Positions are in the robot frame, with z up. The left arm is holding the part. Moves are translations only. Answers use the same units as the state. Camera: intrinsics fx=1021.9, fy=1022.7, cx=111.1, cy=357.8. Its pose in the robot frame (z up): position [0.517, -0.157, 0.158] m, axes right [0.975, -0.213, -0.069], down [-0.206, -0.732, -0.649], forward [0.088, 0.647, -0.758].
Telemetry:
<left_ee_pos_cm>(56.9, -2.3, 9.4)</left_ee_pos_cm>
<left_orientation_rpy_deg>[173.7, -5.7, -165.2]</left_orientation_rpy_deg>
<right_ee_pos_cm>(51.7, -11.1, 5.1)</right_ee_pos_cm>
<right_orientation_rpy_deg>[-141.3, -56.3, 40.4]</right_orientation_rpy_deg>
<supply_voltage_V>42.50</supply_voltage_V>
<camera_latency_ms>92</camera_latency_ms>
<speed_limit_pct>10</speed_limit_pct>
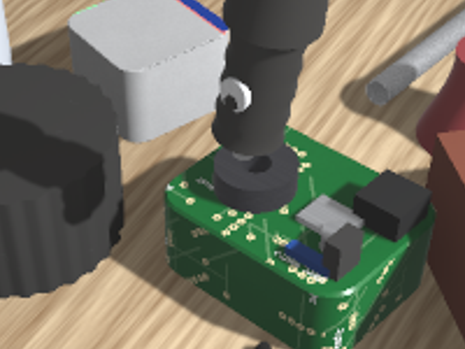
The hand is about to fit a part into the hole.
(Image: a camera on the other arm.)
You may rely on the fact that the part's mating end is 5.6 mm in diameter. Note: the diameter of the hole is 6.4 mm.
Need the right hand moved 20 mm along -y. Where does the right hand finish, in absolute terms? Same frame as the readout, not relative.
(51.7, -13.1, 5.1)
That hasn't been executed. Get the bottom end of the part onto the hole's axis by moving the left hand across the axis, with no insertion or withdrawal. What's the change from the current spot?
(0.9, 1.8, 0.0)
